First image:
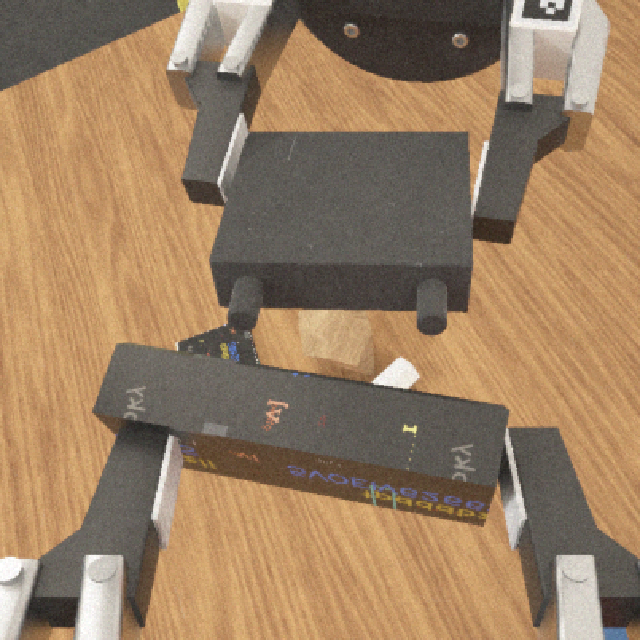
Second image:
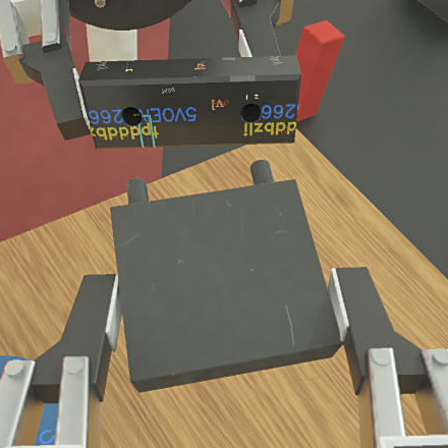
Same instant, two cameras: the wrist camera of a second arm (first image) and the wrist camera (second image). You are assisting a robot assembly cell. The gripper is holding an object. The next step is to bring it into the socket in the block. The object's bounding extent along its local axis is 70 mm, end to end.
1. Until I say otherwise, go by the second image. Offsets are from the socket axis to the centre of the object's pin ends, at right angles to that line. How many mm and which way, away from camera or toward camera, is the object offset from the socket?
8.9 mm away from the camera.

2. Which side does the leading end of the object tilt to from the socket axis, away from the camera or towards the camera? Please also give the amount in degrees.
Towards, 18 degrees

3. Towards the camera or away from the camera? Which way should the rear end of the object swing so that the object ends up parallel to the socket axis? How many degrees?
Towards, 18 degrees

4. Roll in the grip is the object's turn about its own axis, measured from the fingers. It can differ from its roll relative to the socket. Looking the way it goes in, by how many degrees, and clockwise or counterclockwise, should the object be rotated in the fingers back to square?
It should be rotated 2° counterclockwise back to square.

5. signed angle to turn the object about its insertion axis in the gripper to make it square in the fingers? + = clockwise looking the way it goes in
-2°

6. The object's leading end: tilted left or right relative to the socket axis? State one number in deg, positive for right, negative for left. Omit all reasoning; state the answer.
-11

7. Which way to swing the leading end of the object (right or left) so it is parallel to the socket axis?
Right
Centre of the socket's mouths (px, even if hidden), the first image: (316, 398)
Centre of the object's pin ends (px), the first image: (335, 323)
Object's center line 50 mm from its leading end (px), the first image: (352, 195)
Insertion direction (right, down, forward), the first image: [-0.23, 0.93, -0.29]
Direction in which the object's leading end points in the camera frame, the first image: [-0.08, 0.80, -0.60]
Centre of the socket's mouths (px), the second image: (191, 115)
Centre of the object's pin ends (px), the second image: (198, 173)
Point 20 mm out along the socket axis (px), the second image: (190, 146)
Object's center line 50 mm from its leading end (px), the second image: (225, 307)
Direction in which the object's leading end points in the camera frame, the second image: [-0.19, -0.91, 0.36]
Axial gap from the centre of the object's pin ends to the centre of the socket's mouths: 22.4 mm
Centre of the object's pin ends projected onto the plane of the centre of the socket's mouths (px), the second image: (199, 138)
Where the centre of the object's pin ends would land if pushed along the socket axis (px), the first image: (311, 414)
